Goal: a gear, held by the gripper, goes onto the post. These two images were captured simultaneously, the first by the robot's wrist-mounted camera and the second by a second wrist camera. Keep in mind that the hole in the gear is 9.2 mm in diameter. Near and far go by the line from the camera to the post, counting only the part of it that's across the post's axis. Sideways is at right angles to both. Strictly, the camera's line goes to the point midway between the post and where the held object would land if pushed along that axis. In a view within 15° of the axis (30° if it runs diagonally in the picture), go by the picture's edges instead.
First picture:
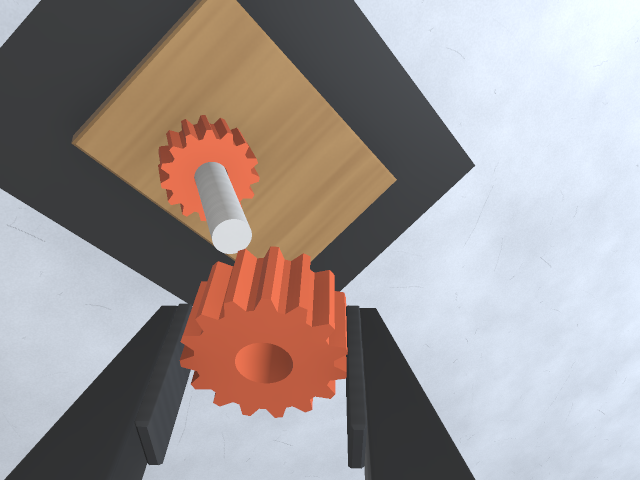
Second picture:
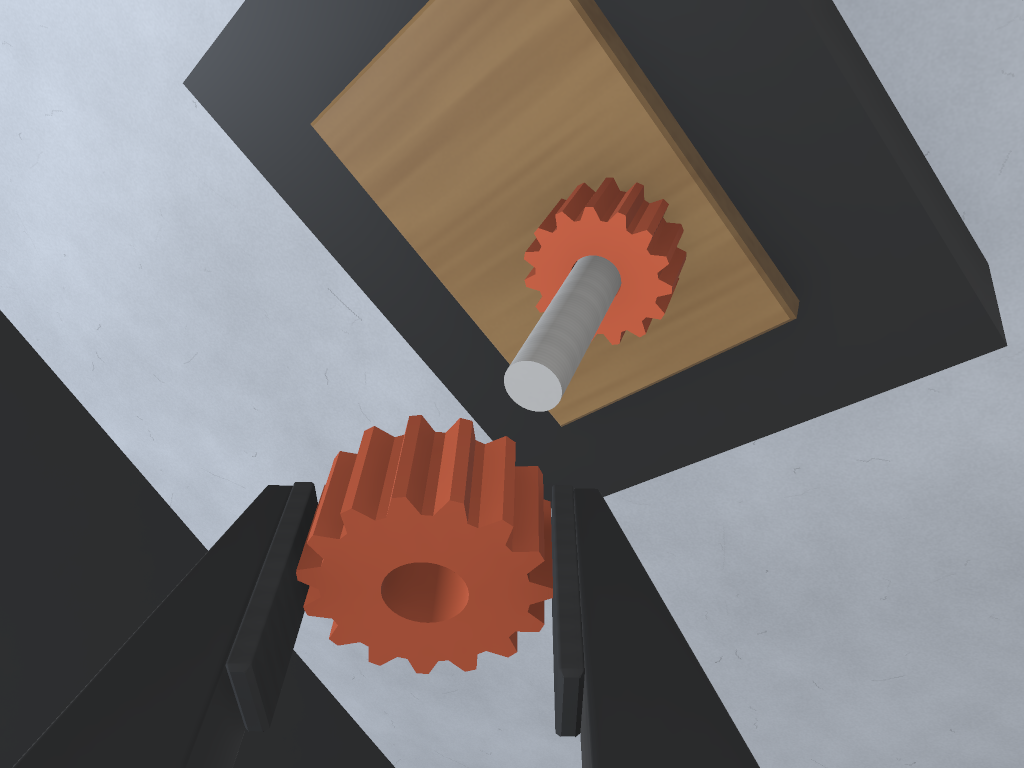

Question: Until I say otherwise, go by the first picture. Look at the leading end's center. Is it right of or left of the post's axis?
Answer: right

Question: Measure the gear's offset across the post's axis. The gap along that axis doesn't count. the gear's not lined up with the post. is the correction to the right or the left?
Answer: to the left

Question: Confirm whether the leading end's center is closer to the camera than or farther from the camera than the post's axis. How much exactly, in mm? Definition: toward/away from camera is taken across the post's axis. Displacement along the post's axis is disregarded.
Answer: farther, 1 mm

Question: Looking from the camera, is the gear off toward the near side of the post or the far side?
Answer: Far side

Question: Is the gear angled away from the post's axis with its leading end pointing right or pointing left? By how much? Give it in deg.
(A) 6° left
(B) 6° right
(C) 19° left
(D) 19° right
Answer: D

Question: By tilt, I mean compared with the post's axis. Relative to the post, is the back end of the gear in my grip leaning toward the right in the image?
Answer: No
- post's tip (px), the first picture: (232,236)
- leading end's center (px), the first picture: (272,307)
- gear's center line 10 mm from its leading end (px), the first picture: (266,348)
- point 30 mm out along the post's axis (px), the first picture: (261,321)
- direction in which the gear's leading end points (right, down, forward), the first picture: [0.02, -0.55, 0.83]
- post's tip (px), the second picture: (532,386)
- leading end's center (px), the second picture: (437,506)
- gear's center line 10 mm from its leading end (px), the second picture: (428,569)
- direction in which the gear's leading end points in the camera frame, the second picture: [0.02, -0.55, 0.83]
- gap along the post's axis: 27 mm
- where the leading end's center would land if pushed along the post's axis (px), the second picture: (515,381)
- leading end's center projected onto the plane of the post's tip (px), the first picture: (244,236)

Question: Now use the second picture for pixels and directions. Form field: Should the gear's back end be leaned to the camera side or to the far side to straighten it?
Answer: The back end should be leaned 11° to the far side.

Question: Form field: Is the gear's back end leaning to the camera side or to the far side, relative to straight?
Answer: The back end leans 11° to the camera side.

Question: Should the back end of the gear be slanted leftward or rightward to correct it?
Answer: It should be slanted leftward.
